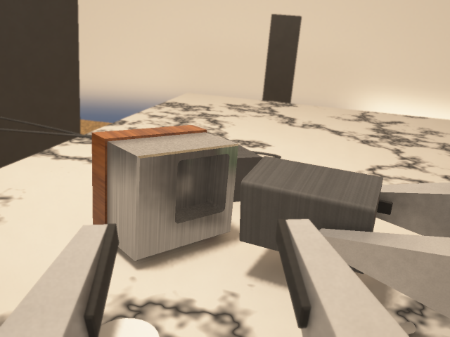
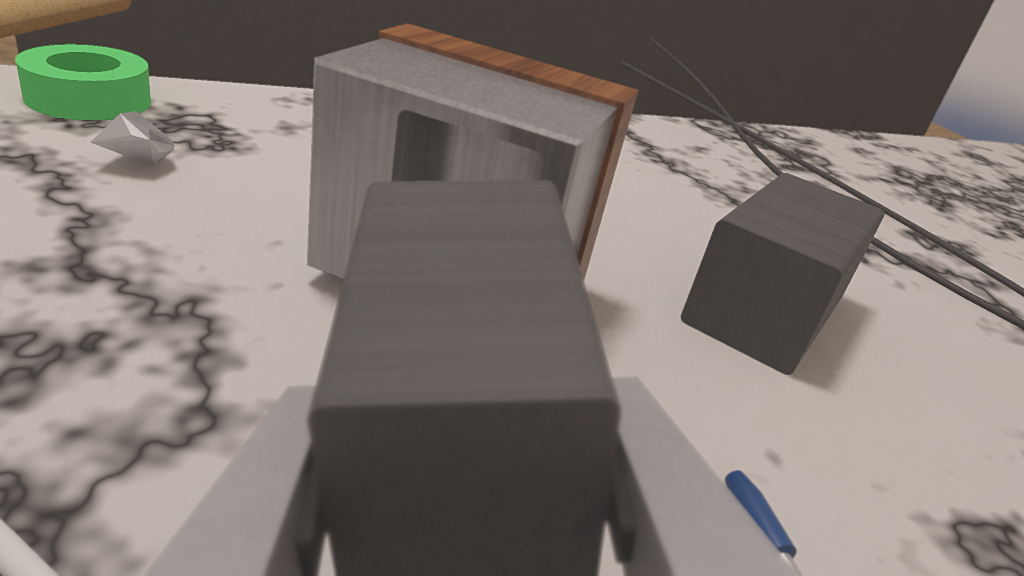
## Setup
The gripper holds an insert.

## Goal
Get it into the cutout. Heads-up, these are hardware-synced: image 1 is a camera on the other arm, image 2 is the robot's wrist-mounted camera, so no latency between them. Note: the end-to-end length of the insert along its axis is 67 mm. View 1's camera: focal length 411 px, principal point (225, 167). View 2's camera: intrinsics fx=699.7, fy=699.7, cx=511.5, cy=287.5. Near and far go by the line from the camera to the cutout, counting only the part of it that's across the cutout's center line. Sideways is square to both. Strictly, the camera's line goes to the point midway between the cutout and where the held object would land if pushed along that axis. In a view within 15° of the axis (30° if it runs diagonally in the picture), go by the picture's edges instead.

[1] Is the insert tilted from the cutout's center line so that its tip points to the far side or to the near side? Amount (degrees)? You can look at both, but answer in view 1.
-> near side, 22 deg
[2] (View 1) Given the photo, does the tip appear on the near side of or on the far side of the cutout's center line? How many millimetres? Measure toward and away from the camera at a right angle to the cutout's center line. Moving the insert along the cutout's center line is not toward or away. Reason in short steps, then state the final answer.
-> View 1: tip at (252, 197), cutout at (203, 187)
View 2: tip at (463, 263), cutout at (458, 202)
Let g be the gap along the axis, d the offset away from view 1's camera, and s the offset downward in view 1
s ≈ -7.6 mm
In view 1 it looks 28.3 mm out along the axis: 0.69 g + 0.73 d + 0.02 s = 28.3
In view 2 it looks 10.8 mm across the axis (down is positive): 0.99 d + 0.15 s = 10.8
Solving: g = 28.5 mm, d = 12.1 mm
So: far side, 12.1 mm
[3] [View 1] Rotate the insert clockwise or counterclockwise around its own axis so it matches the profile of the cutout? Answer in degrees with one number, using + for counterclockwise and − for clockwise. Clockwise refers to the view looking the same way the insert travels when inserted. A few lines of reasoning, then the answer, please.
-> Across its tip, its midline runs from (251, 225) to (254, 167)
Matched to the cutout, that would run from (249, 227) to (256, 165)
So it's rolled about 10° counterclockwise
So: -10
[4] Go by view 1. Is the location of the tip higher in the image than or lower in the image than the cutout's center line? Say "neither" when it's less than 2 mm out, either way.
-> higher
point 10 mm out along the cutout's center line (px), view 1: (213, 193)
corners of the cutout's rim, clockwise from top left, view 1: (177, 160), (229, 153), (224, 211), (174, 224)
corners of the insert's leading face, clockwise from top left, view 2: (365, 181), (557, 180), (548, 334), (380, 337)
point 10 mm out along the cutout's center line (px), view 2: (441, 216)
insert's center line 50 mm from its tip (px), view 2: (466, 423)
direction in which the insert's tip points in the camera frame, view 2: [-0.07, -0.53, 0.84]
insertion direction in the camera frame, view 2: [0.35, -0.44, 0.83]
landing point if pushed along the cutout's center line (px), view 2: (510, 217)
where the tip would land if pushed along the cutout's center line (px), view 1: (221, 182)
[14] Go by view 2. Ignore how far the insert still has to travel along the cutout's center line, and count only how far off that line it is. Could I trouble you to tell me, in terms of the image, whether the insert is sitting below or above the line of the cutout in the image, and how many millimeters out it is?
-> Below, 11.4 mm
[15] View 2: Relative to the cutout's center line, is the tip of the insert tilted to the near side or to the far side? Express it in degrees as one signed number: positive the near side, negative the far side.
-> -15
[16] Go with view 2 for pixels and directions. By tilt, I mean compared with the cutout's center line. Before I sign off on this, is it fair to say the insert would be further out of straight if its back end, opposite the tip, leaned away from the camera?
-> No
